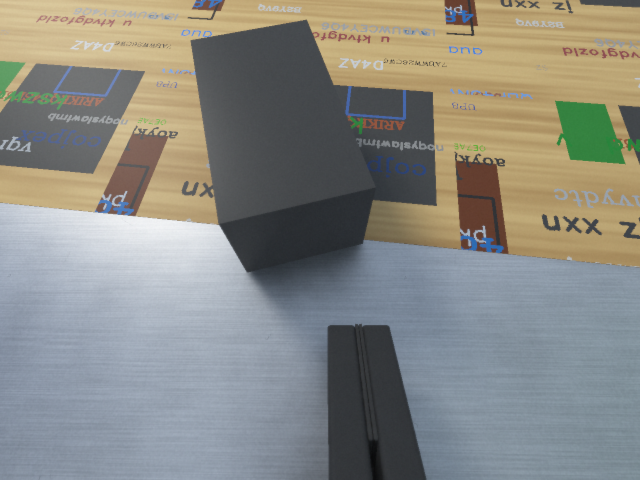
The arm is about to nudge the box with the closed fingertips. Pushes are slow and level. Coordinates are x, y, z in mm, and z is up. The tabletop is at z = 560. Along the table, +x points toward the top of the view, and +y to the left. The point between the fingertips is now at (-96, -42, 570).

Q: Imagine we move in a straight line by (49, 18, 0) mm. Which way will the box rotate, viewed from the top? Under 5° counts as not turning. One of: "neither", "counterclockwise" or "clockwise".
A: neither

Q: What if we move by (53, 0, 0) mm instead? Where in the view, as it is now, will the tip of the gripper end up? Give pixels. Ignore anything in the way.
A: (350, 208)

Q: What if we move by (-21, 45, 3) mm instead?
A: (200, 426)
